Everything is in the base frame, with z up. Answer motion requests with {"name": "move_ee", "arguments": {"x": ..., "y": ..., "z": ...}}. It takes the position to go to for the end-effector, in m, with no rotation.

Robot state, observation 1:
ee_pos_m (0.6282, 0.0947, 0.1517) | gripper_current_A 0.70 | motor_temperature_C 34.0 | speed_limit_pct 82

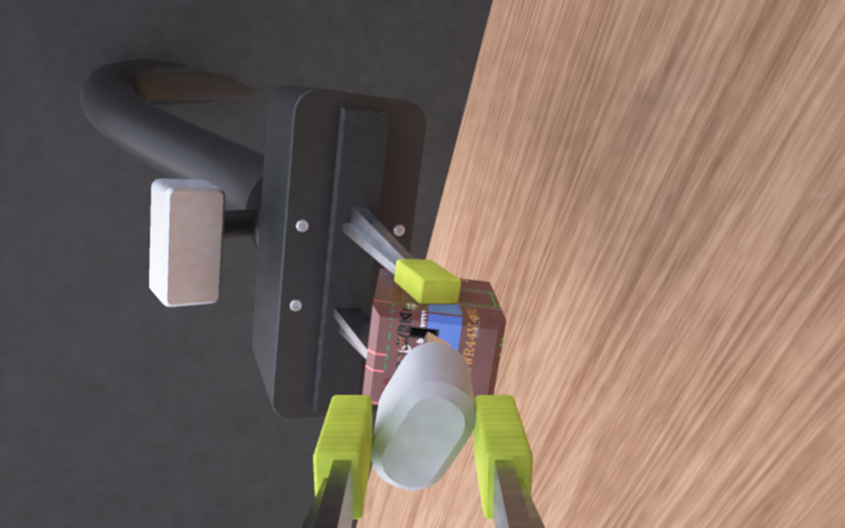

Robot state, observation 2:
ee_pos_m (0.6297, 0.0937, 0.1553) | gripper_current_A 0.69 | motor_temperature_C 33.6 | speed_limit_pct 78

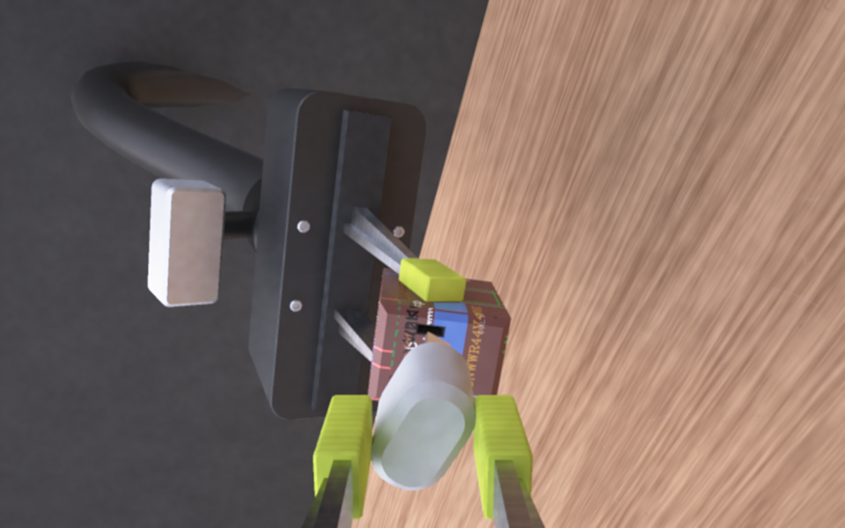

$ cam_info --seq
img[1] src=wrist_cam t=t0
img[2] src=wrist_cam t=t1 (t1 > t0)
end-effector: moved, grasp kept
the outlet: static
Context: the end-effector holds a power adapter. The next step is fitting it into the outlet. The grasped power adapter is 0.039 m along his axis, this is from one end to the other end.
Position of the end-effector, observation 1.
(0.6282, 0.0947, 0.1517)
